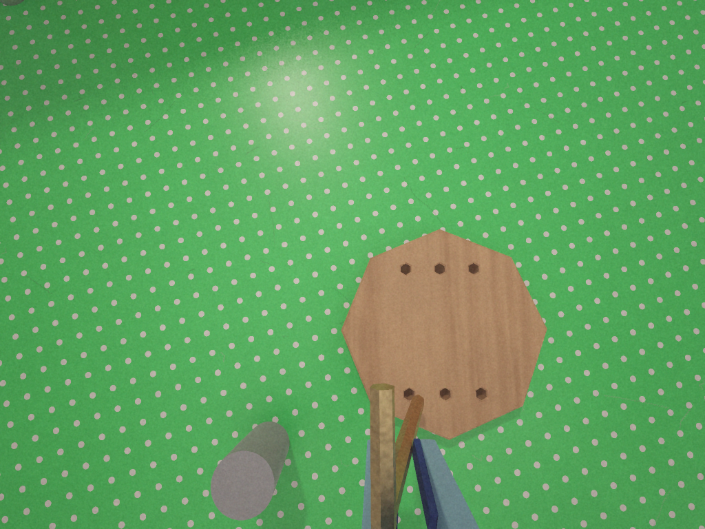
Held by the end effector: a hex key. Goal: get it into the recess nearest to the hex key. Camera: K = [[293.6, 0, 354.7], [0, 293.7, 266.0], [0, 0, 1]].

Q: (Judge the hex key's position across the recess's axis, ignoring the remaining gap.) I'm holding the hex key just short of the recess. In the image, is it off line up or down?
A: up

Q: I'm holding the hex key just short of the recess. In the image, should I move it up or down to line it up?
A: down

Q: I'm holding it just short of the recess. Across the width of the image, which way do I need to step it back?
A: To the left.

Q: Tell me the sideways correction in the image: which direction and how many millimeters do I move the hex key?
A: Left, 2 mm

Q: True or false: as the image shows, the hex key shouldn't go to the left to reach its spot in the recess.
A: False

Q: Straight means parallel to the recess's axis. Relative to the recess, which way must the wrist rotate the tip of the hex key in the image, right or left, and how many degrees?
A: Left, 17.7 degrees

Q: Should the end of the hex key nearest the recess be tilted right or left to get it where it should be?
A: left

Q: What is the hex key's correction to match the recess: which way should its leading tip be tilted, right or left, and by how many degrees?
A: Left, 17.7 degrees
